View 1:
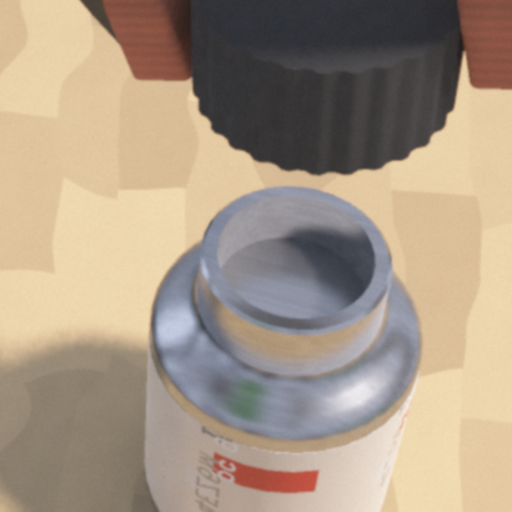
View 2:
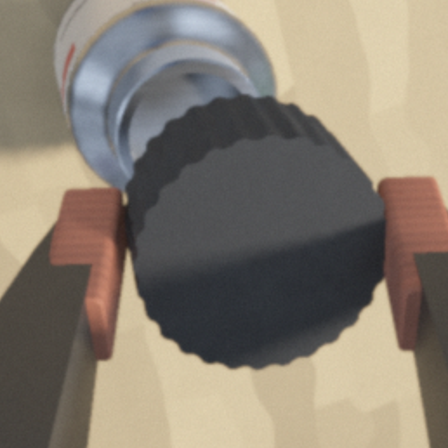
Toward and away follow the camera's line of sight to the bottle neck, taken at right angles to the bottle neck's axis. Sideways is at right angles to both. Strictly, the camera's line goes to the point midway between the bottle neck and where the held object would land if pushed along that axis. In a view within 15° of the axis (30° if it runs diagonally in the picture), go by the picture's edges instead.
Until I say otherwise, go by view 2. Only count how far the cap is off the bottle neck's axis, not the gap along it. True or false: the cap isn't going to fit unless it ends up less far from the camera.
False

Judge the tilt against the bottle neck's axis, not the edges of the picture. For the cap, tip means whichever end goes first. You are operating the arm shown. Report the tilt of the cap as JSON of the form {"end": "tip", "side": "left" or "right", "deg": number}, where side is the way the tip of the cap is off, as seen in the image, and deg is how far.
{"end": "tip", "side": "right", "deg": 2.9}
